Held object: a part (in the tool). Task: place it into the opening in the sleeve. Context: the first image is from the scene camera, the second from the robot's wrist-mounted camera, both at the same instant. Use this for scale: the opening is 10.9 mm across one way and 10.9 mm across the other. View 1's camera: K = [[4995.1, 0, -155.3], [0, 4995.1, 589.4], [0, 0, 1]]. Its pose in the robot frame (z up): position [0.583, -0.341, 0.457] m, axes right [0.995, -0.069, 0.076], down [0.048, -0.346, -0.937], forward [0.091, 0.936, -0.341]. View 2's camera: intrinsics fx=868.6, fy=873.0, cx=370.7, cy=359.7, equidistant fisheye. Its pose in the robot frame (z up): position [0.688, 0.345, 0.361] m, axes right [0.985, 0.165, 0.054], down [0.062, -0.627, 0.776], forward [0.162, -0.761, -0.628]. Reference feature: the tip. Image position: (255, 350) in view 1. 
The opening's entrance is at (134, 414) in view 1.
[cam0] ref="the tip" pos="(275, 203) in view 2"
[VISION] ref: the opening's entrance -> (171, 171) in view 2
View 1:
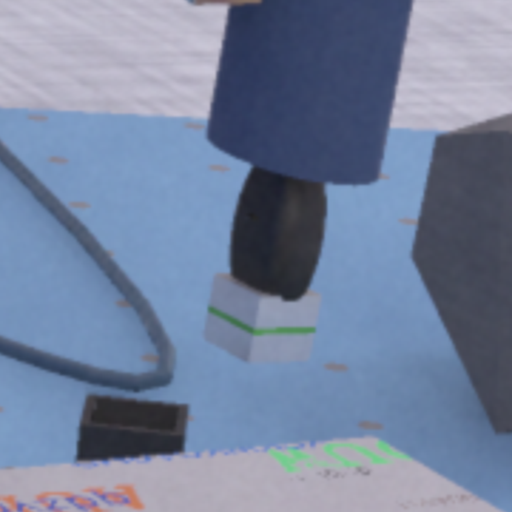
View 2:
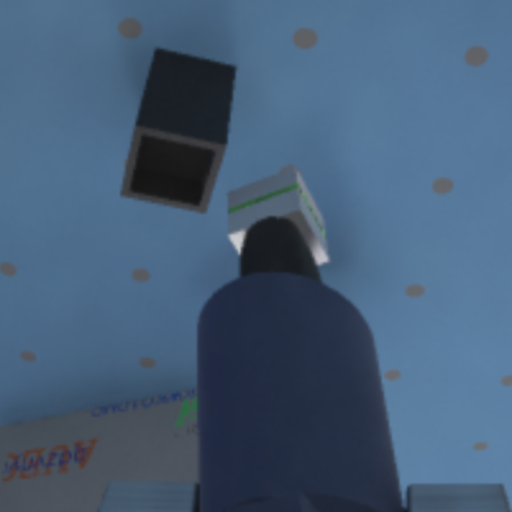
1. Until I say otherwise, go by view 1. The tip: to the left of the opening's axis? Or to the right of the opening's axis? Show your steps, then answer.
Tip at (255, 350), opening at (134, 414)
Gap along the axis ≈ 8.6 mm
Pushed straight in, it lands at (248, 414)
Its miss has a component of 113.2 px right
Scale that way ≈ 7.77 px/mm
Offset = 113.2 / 7.77 = 14.6 mm
So: Right
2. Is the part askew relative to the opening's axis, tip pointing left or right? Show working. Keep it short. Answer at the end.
Tip at (255, 350)
30 mm back along its center line: (297, 125)
If it were straight, that would be at (280, 125)
The difference has a component of 17.4 px right
At about 7.91 px/mm, that's 17.4 / 7.91 = 2.2 mm
Its back end leans asin(2.2 / 30) = 4° that way, so its tip points left
So: Left
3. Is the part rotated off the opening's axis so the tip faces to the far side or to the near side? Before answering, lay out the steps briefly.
If it were straight, the part would be seen about 73° from end-on
It's seen about 75° from end-on
Its back end leans 75 - 73 = 2° to the far side, so its tip points to the near side
So: Near side
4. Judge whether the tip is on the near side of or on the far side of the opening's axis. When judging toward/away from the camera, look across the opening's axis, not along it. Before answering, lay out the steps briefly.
View 1: tip at (255, 350), opening at (134, 414)
View 2: tip at (275, 203), opening at (171, 171)
Let g be the gap along the axis, d the offset away from view 1's camera, and s the offset to the right in view 1
s ≈ 14.6 mm
In view 1 it looks 9.7 mm out along the axis: 0.95 g + 0.3 d = 9.7
In view 2 it looks 1.9 mm out along the axis: 0.63 g - 0.77 d + 0.03 s = 1.9
Solving: g = 8.6 mm, d = 5.1 mm
So: Far side
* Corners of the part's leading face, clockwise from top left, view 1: (204, 340), (262, 338), (306, 361), (248, 363)
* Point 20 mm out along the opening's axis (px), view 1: (149, 265)
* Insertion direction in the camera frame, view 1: [-0.08, 0.94, 0.34]
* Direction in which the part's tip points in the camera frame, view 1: [-0.15, 0.94, 0.32]
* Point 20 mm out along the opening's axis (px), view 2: (154, 269)
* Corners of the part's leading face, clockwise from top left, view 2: (229, 191), (294, 166), (320, 215), (258, 237)
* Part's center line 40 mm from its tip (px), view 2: (298, 450)
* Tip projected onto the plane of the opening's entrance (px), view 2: (277, 164)
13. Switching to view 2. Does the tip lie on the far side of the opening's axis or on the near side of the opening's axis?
Near side
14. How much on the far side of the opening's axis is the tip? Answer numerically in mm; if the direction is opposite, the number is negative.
-3.2
